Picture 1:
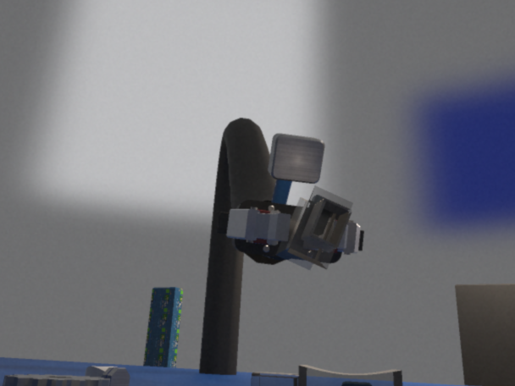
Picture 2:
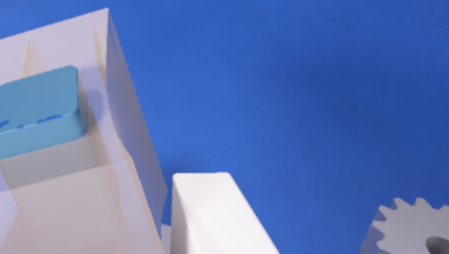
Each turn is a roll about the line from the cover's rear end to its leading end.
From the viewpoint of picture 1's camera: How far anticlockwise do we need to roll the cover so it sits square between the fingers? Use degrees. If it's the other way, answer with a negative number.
17

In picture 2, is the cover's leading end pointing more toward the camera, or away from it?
away

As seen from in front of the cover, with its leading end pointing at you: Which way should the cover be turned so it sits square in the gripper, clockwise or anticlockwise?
anticlockwise

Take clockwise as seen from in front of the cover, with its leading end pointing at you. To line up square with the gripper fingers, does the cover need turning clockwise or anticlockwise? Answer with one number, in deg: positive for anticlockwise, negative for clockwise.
17

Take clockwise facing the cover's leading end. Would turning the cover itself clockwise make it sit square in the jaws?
no
